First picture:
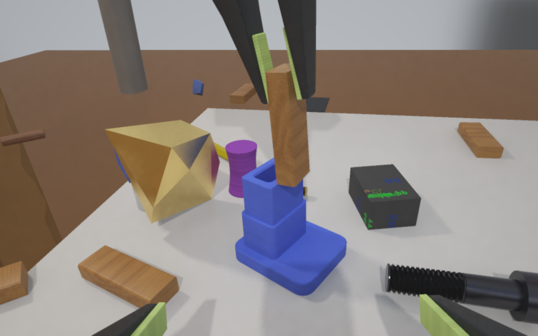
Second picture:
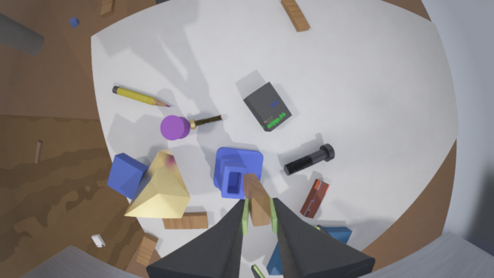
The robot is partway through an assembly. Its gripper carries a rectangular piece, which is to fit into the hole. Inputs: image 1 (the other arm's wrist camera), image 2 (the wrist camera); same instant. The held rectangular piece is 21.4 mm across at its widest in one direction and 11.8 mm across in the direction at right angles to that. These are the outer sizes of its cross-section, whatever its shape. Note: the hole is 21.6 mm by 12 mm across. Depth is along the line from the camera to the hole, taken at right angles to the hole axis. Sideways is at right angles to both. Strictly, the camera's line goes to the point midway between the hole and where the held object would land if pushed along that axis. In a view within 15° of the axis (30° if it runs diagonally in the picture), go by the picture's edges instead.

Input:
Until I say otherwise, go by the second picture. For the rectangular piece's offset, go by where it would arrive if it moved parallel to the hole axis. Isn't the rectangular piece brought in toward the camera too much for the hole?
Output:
No
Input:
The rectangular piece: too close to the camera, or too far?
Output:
Too far
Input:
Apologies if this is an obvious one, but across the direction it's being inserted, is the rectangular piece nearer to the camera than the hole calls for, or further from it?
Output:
further
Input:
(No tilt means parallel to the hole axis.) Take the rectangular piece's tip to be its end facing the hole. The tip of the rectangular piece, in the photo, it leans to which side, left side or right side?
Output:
right
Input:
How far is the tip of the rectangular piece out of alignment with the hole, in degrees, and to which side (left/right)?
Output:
4 degrees, right
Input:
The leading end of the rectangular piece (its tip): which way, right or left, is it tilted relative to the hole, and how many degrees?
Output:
Right, 4°
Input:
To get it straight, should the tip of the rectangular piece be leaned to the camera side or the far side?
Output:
Lean it 3° to the camera side.
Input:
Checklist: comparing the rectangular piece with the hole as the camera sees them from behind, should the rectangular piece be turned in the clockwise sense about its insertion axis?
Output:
Yes
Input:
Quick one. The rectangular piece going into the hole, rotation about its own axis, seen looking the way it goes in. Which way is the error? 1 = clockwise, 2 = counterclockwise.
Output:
2
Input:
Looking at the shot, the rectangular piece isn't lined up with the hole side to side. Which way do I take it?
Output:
Left
